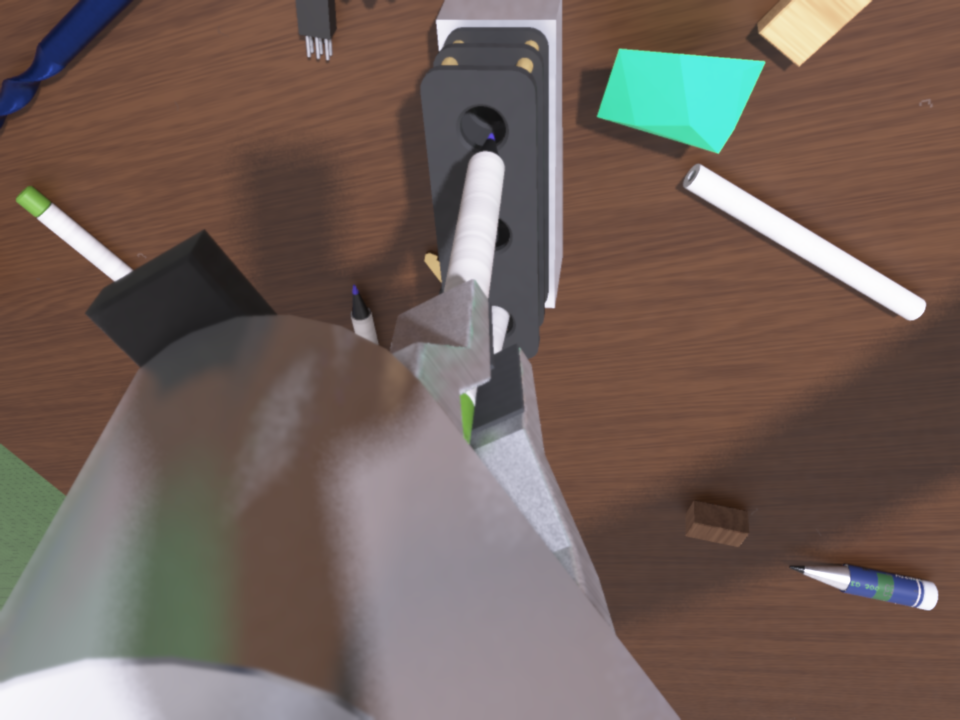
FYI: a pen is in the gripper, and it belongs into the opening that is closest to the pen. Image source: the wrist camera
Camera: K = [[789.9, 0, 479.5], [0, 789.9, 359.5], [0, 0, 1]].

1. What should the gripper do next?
Swing the pen's tail end 5° left, pivoting on its leading end. Shift the pen 3.1 mm left and 3.6 mm farther from the camera. Then slide it straight in.
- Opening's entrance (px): [482, 130]
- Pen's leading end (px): [491, 135]
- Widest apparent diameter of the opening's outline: 47 px
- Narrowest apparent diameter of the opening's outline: 43 px
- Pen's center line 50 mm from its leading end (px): [476, 232]
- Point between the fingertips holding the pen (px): [466, 342]
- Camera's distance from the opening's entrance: 25.0 cm
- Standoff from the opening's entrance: 7.8 mm
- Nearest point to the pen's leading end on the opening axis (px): [477, 141]
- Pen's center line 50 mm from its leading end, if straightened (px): [458, 226]
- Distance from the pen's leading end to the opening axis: 4.8 mm
